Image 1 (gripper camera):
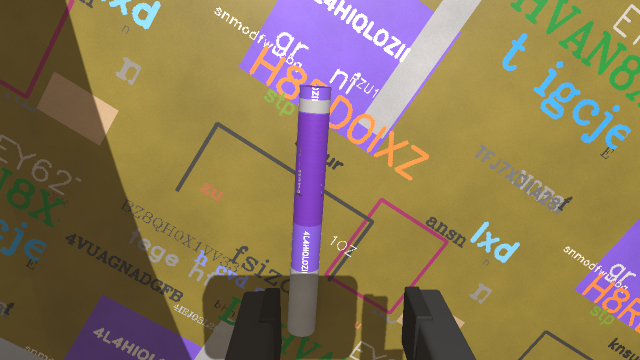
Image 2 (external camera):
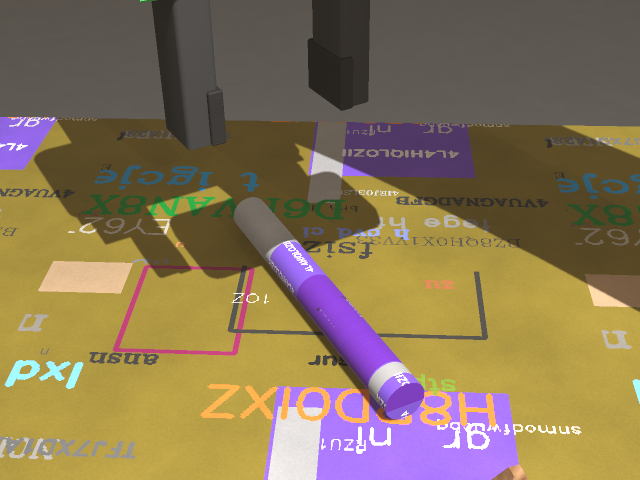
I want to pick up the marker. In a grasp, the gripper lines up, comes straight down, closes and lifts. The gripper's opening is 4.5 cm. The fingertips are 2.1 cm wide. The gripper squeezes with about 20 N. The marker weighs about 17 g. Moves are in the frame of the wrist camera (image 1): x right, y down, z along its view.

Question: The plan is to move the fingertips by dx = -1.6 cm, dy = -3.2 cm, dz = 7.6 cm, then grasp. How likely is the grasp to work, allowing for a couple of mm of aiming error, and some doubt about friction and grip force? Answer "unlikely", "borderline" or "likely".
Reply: likely
